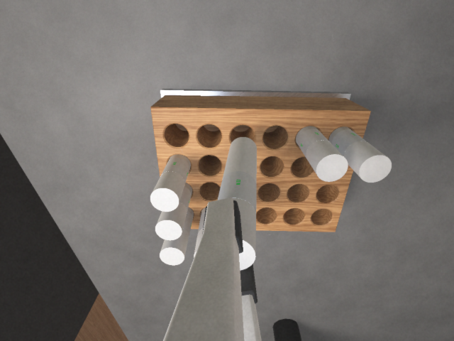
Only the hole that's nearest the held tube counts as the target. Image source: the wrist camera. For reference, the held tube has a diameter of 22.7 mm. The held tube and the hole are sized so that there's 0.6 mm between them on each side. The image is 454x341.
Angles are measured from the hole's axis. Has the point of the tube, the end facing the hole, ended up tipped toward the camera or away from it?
Toward the camera

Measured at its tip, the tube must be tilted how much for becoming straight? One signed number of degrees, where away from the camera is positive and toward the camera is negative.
+2°

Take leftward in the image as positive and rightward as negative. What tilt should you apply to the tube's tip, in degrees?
6°

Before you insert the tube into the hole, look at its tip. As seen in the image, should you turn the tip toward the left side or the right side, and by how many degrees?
The left side, 6 degrees
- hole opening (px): (242, 137)
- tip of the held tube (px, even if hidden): (243, 149)
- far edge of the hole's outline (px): (243, 148)
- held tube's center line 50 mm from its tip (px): (239, 182)
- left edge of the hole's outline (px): (230, 138)
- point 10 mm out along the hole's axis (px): (242, 141)
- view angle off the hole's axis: 21 degrees
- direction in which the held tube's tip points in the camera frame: [0.11, -0.51, 0.85]

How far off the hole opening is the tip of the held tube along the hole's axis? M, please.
Can't tell exactly from this far: roughly 0.0120 to 0.0370 m. A closer look would settle it.
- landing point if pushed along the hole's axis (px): (241, 136)
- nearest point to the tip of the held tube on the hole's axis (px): (243, 150)
